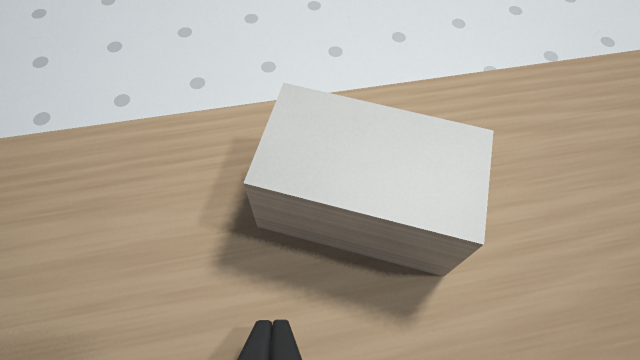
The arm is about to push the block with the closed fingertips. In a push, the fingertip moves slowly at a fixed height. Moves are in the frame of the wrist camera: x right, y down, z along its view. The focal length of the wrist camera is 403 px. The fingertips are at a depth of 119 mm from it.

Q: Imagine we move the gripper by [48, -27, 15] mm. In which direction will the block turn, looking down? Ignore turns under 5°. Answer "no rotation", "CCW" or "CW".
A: CCW
